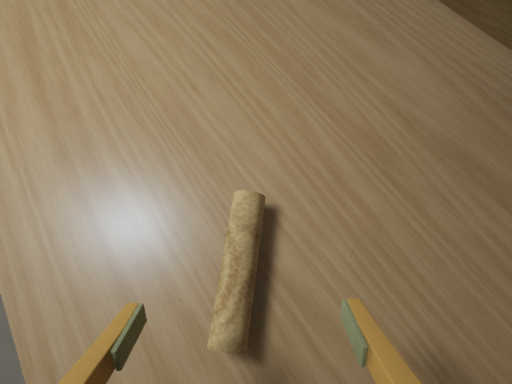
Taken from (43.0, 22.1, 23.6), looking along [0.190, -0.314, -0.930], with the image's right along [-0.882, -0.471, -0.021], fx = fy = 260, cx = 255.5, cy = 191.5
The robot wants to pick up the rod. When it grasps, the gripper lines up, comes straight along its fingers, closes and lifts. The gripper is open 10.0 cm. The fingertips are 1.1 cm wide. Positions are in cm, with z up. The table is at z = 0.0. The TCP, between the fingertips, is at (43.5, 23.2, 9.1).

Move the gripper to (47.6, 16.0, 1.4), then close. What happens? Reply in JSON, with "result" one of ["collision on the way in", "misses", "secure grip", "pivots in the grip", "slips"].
{"result": "secure grip"}
